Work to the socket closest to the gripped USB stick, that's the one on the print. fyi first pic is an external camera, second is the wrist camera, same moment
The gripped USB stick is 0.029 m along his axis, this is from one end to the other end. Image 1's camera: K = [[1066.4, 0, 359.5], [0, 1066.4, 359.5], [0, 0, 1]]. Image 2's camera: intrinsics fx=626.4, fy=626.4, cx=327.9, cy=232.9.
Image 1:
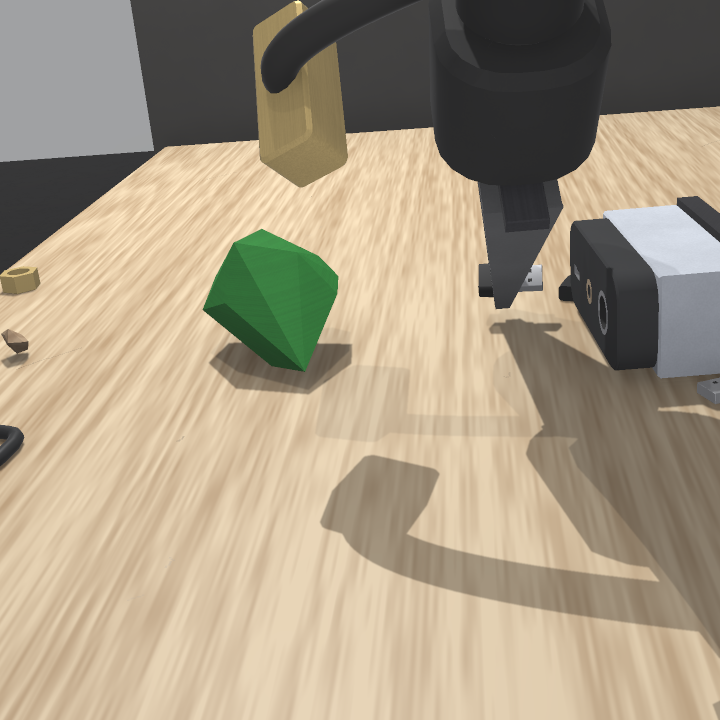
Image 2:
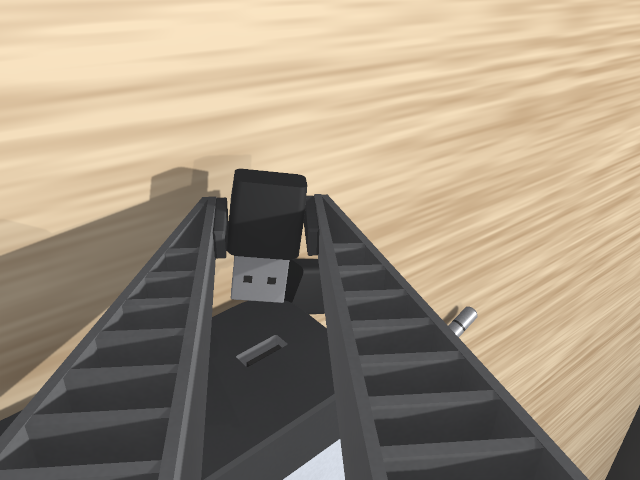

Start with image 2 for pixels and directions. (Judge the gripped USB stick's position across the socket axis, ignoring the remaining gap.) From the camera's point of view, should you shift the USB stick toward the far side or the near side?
The near side
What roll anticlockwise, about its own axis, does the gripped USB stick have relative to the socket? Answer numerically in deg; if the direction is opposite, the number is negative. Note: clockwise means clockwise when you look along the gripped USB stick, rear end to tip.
-36.0
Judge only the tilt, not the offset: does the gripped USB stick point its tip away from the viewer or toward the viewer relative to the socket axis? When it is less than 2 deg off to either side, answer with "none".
Toward
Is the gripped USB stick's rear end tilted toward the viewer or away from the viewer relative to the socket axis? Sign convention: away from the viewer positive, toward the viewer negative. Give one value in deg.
+6.6
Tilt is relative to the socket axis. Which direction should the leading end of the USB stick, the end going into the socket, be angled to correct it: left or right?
right
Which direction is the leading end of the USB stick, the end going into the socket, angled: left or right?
left
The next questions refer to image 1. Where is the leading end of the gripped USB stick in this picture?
[542, 277]
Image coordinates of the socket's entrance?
[577, 272]
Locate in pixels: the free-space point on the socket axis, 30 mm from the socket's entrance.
[511, 277]
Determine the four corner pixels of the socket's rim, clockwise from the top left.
[574, 263], [579, 271], [579, 281], [574, 273]
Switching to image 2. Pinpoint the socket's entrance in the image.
[262, 350]
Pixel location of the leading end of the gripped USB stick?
[257, 296]
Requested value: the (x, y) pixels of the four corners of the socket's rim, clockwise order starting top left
[235, 356], [276, 334], [288, 344], [247, 367]
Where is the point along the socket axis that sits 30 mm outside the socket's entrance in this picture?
[258, 247]
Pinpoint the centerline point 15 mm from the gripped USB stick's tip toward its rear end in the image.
[263, 238]
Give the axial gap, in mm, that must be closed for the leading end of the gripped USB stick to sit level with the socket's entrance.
15.9 mm
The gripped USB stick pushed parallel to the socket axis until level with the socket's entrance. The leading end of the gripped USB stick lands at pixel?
[259, 347]
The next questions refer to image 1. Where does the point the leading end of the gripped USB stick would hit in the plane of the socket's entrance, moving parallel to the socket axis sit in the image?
[577, 274]
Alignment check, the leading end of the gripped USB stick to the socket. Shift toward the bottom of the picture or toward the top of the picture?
Up
